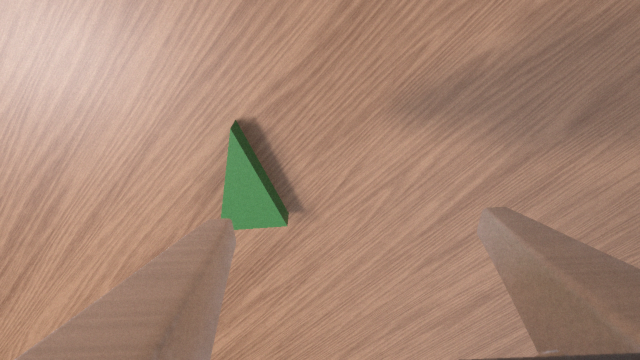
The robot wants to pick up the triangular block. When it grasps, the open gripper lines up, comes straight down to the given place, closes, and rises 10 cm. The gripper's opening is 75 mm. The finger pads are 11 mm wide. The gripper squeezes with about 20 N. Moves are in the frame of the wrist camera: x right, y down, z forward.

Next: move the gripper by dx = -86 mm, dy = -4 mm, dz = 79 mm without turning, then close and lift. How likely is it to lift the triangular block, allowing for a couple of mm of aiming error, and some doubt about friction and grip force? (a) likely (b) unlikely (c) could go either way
b

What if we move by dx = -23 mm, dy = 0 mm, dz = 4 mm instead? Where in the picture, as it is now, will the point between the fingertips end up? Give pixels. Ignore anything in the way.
[282, 223]

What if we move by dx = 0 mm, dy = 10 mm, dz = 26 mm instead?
[348, 241]
